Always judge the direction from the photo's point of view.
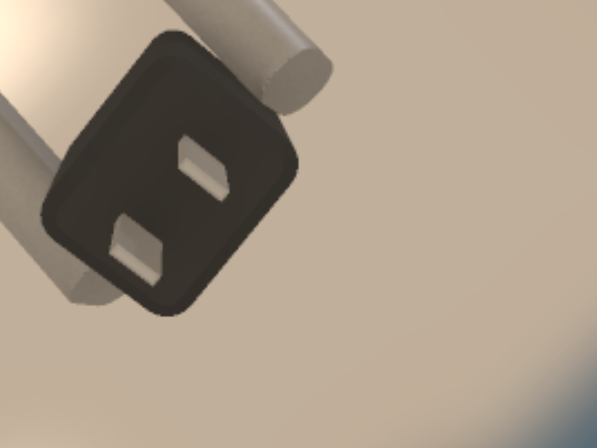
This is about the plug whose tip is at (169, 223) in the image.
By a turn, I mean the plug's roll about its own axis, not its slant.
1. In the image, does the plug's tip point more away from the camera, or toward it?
toward
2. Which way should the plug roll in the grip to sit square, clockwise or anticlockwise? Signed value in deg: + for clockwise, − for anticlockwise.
4.3
